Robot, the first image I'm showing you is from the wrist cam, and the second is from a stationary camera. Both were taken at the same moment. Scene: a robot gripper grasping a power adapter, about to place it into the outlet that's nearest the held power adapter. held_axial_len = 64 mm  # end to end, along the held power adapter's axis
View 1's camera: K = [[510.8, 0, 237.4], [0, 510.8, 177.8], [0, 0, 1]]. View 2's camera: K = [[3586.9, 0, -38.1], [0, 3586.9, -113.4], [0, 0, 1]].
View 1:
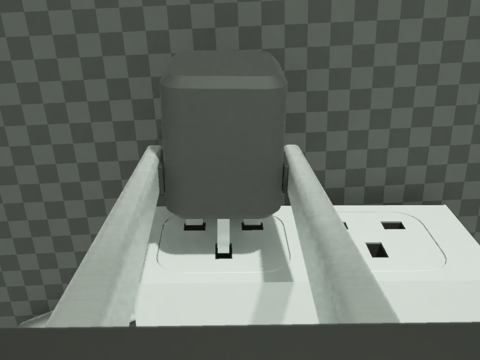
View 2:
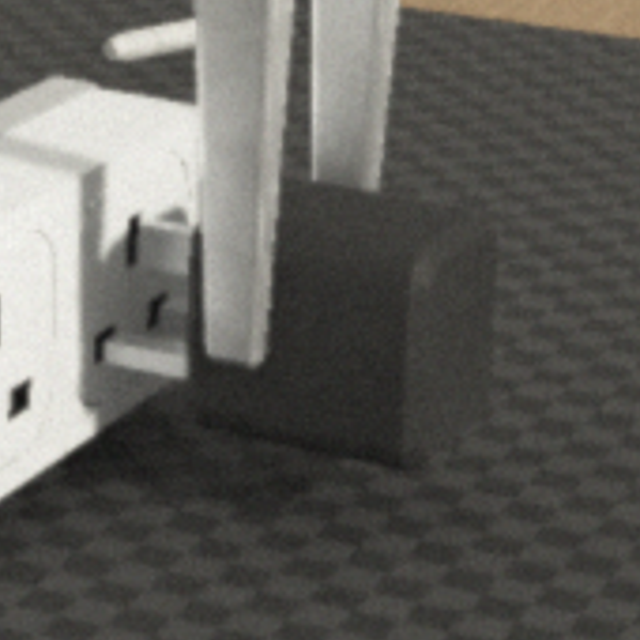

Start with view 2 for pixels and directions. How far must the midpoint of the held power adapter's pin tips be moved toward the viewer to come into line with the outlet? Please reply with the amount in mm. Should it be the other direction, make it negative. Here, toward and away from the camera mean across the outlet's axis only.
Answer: +0.1
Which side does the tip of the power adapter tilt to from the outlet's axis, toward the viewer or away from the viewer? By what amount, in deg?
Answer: 0°
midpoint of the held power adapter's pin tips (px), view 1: [223, 236]
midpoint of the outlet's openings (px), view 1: [223, 239]
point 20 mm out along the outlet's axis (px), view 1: [223, 190]
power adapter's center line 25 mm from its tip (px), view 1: [223, 174]
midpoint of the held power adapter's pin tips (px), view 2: [139, 279]
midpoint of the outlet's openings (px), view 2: [132, 278]
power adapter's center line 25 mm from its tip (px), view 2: [262, 303]
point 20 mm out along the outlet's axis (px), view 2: [230, 297]
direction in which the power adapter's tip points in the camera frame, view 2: [-0.87, -0.12, 0.48]
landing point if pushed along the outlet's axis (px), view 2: [132, 278]
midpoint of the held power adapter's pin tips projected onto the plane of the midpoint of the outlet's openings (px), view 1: [223, 239]
